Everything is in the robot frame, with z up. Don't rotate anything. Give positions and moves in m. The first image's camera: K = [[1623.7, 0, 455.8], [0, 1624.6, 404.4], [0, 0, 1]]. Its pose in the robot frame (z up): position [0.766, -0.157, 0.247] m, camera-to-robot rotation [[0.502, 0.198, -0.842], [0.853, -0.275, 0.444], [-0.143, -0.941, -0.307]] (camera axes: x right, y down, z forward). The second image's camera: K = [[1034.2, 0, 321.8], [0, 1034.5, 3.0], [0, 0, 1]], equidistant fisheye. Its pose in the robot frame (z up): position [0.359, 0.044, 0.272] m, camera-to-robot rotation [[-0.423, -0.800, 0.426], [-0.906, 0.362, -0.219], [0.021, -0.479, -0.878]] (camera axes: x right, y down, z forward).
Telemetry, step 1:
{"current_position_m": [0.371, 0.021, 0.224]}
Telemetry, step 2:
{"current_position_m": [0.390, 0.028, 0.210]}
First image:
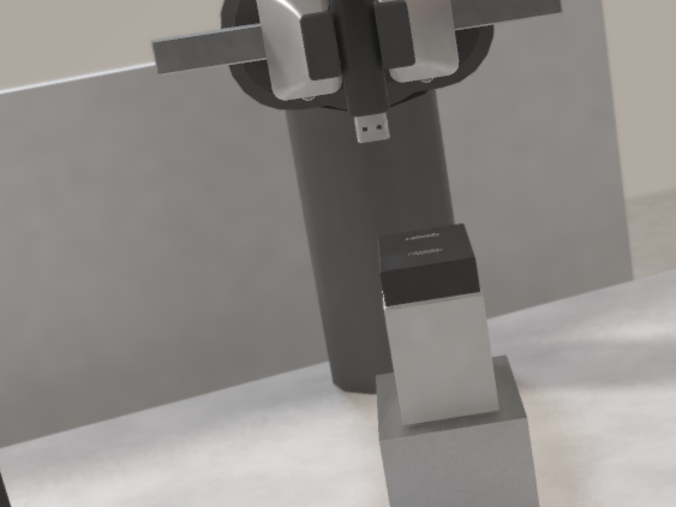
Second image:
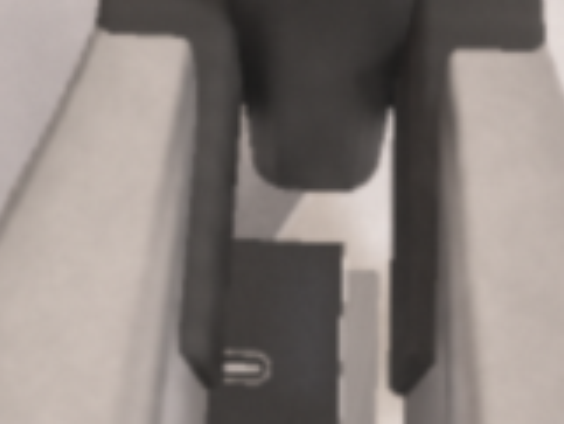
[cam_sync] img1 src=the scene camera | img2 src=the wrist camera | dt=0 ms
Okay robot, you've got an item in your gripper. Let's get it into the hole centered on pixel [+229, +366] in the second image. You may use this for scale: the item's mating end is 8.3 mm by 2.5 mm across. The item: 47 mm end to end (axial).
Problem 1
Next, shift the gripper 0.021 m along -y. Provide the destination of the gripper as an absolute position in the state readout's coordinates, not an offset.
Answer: [0.390, 0.007, 0.210]
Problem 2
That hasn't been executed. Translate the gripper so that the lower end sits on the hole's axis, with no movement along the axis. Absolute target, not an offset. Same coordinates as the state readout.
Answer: [0.383, 0.042, 0.210]
